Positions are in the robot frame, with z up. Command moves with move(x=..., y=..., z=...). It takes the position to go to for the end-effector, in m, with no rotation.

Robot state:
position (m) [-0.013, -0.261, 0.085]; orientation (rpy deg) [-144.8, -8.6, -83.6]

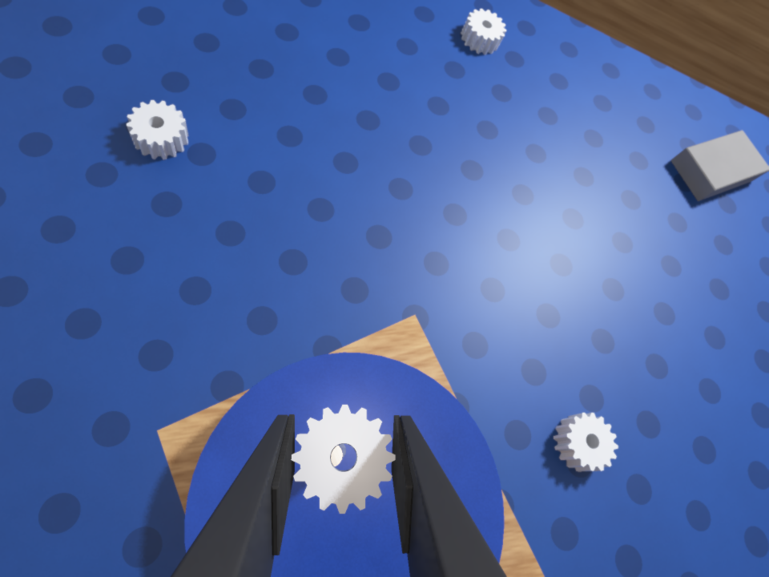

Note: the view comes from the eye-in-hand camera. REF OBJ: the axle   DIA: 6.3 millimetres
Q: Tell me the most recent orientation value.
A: [-144.8, -8.6, -83.6]
